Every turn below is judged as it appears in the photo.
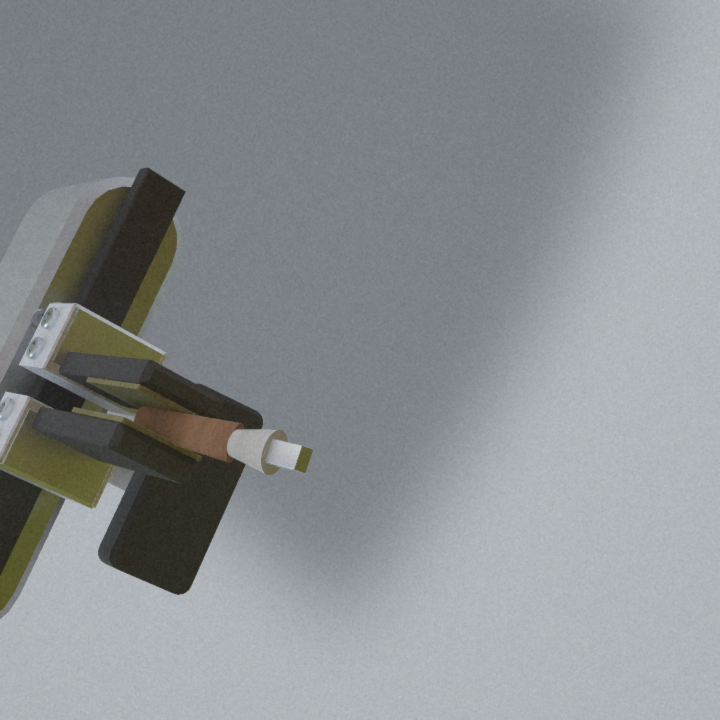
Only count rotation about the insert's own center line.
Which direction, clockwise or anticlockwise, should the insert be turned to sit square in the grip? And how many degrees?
Clockwise, 7 deg

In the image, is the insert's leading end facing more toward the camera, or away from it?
Toward
